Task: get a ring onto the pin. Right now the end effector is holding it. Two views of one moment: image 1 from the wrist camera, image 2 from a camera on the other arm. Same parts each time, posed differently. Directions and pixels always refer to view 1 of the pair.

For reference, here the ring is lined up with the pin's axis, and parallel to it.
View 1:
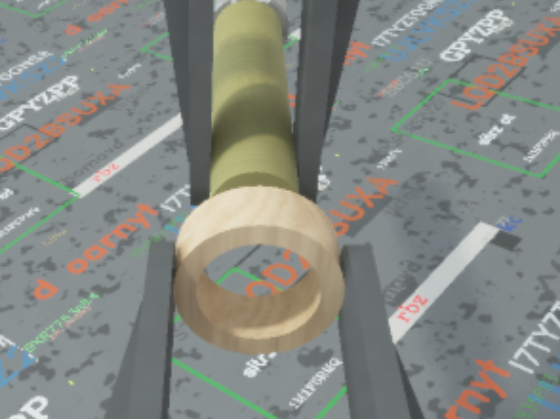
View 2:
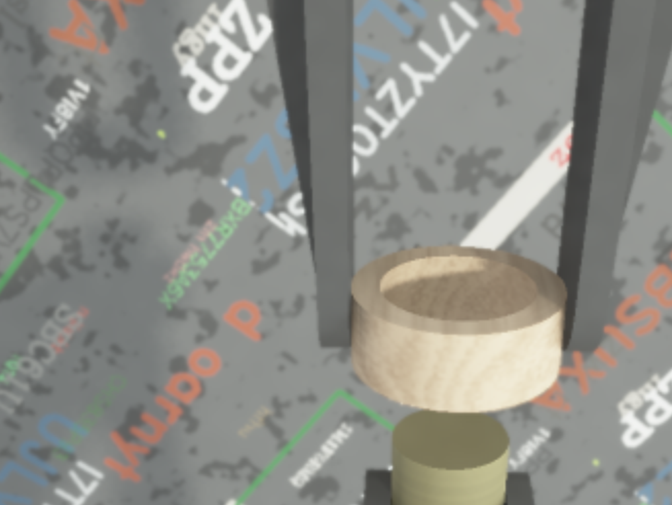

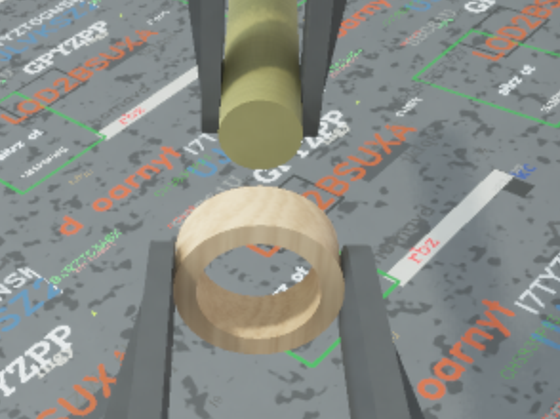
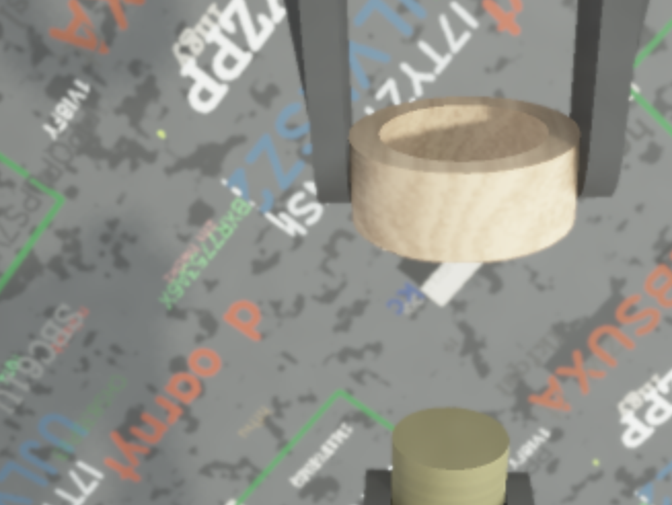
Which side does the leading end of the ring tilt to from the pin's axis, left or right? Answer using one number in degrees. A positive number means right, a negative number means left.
-2.2

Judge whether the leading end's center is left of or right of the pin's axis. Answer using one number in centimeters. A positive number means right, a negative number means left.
-0.02

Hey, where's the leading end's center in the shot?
(256, 251)

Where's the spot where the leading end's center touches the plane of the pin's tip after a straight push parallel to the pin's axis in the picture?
(259, 145)

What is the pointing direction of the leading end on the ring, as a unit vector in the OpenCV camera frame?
[0.03, -0.59, 0.81]

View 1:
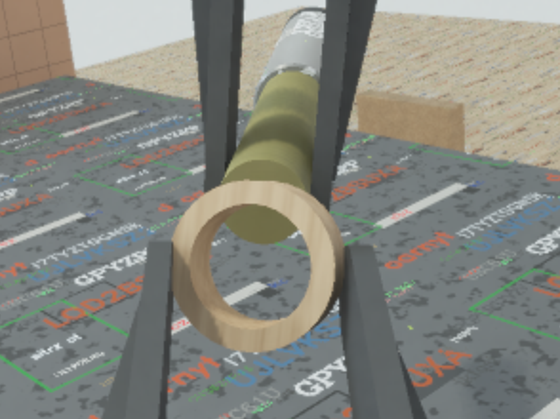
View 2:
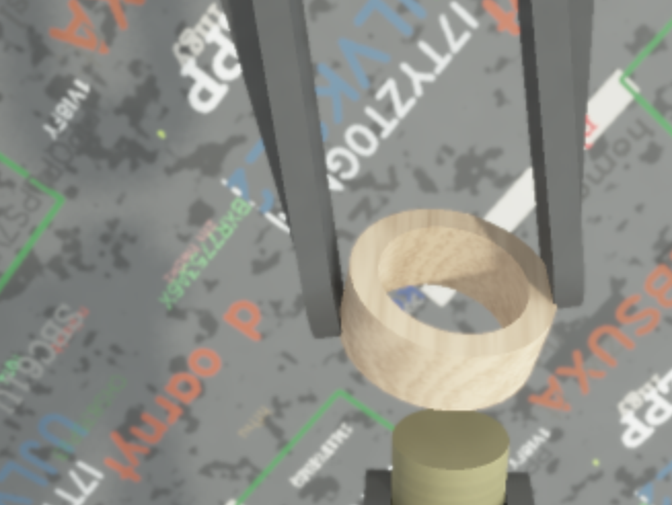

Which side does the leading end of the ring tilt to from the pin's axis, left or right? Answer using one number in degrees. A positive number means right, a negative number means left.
13.3

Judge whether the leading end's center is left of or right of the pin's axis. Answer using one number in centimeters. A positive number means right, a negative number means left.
0.30

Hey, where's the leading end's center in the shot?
(265, 261)

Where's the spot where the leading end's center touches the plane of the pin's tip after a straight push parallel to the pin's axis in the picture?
(272, 233)

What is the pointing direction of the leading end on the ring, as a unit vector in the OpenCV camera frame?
[0.33, -0.01, 0.94]

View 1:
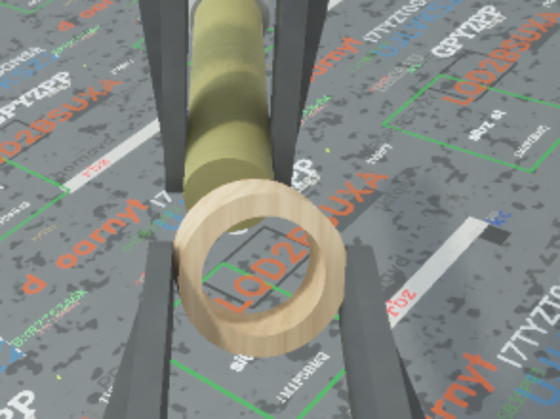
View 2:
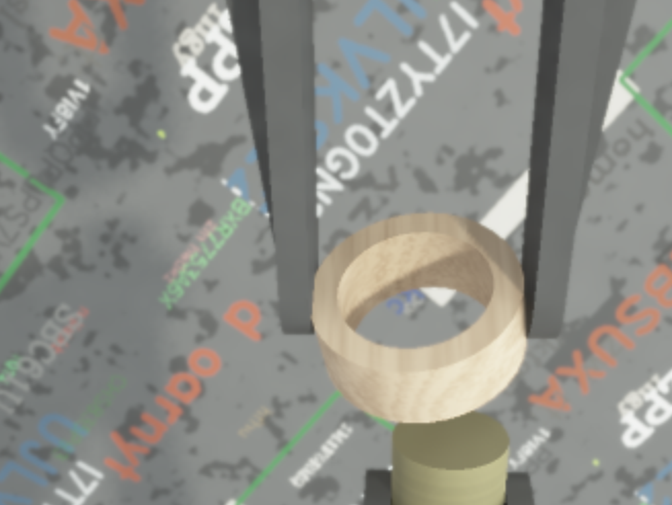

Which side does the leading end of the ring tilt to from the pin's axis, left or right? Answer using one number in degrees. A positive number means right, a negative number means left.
-9.3

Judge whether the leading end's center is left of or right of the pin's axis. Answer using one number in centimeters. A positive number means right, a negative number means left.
0.34

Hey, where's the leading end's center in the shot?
(251, 257)

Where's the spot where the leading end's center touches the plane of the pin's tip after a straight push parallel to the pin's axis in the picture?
(250, 212)

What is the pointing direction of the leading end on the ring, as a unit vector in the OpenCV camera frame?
[-0.11, -0.23, 0.97]
